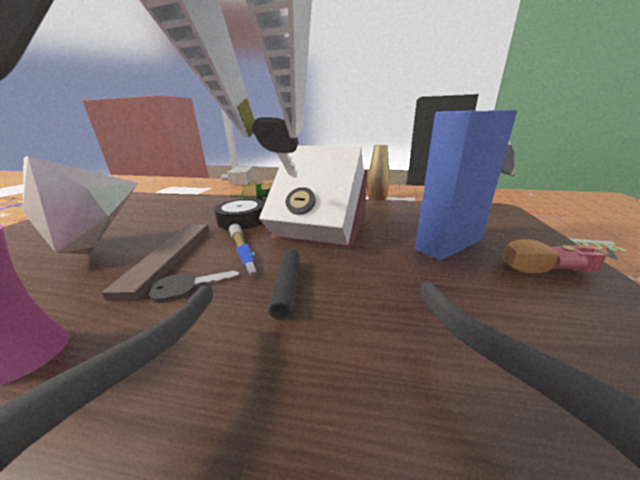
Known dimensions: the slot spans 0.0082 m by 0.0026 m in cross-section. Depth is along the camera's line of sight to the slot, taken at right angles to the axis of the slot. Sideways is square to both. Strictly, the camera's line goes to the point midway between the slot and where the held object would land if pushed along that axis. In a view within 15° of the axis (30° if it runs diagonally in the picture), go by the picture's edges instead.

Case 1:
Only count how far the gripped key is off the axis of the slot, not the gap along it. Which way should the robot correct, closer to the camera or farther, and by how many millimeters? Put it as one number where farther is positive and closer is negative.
-4.8 mm
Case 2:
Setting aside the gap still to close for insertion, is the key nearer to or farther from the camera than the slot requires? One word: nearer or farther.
farther
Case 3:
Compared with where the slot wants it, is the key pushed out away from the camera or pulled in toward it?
Pushed out
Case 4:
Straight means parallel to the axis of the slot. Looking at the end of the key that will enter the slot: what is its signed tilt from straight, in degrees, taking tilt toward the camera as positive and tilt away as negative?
-6°
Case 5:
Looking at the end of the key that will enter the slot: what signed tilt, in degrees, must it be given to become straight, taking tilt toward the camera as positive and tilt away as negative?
6°
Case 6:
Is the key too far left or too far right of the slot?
right
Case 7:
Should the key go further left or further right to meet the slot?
left
